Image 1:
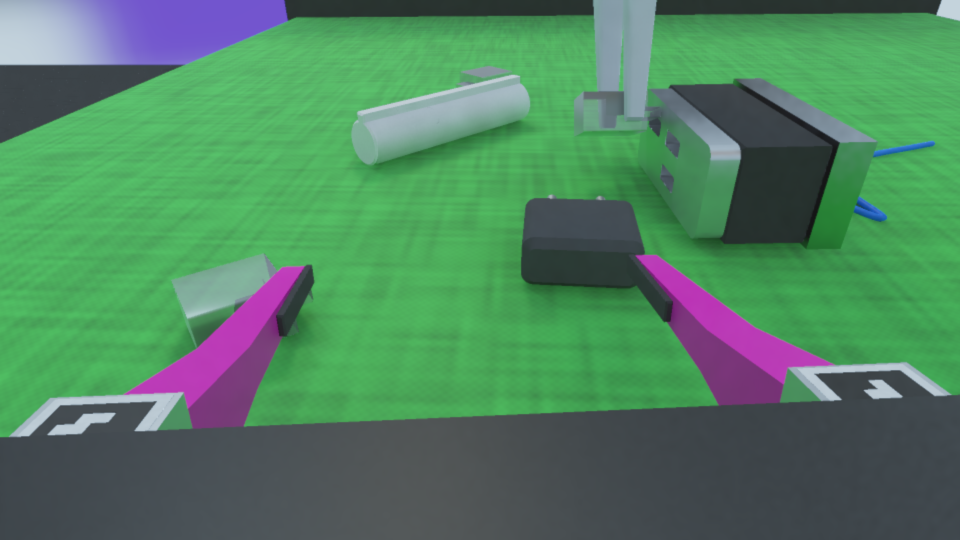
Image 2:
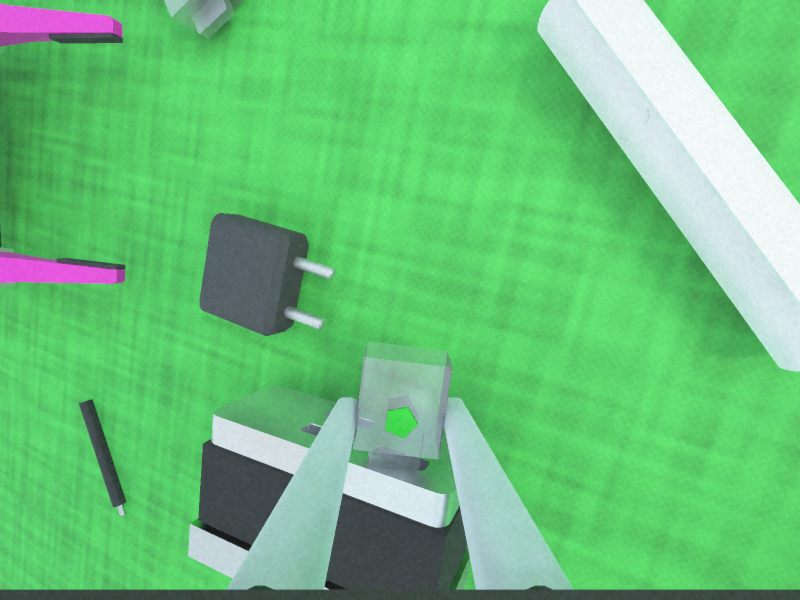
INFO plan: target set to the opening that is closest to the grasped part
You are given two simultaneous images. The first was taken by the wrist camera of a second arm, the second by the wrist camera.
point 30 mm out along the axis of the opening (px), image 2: (412,363)
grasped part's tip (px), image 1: (655,113)
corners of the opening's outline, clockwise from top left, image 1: (650,111), (661,123), (659,137), (648,125)
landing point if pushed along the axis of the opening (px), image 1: (656,113)
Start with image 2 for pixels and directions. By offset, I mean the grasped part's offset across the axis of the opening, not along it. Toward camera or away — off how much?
4 mm toward the camera.
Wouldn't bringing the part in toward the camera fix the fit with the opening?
No
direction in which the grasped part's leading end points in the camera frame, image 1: [1.00, -0.02, 0.00]
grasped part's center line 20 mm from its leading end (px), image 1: (610,114)
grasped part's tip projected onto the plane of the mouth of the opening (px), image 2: (393,464)
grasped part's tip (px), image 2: (393,463)
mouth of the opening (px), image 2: (399,457)
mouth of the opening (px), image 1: (654,124)
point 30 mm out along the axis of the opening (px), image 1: (586,125)
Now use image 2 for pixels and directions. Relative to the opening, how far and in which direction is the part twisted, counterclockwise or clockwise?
It's twisted 23° counterclockwise.
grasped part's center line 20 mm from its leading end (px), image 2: (401,399)
